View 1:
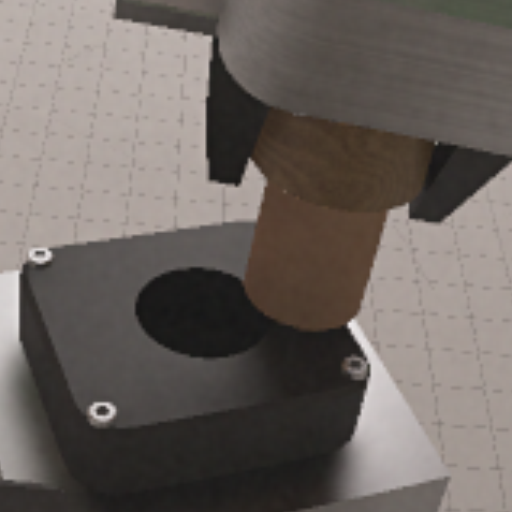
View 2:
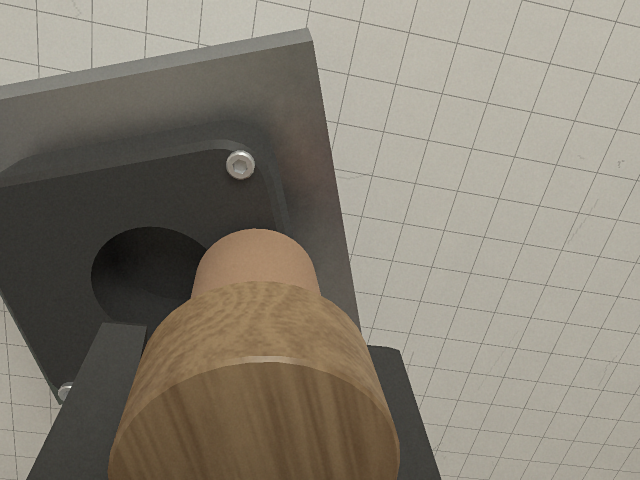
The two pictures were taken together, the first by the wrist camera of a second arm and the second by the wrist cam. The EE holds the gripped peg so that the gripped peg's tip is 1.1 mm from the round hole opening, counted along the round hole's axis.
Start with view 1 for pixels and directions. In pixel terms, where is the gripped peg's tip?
(300, 298)
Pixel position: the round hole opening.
(202, 311)
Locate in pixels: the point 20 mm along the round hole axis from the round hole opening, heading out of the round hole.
(212, 237)
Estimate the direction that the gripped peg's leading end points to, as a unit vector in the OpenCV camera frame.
[-0.10, 0.82, 0.57]
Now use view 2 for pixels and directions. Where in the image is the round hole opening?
(158, 285)
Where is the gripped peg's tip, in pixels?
(256, 279)
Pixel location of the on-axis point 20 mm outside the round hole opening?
(133, 341)
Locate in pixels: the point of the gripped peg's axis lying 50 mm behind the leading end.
(259, 456)
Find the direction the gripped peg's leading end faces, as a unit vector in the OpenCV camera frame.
[-0.12, -0.39, 0.91]
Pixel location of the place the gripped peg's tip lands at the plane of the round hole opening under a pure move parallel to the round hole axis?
(256, 277)
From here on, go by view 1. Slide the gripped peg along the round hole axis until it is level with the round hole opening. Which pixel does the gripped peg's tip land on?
(300, 302)
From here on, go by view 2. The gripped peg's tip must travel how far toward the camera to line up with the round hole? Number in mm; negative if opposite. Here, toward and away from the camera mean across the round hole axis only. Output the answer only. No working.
-9
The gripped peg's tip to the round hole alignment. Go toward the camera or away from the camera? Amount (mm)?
away, 9 mm
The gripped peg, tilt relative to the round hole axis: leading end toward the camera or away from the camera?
away
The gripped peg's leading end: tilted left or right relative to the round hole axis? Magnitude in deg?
left, 3.1 degrees
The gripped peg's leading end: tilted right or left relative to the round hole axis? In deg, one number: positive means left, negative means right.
+3.1
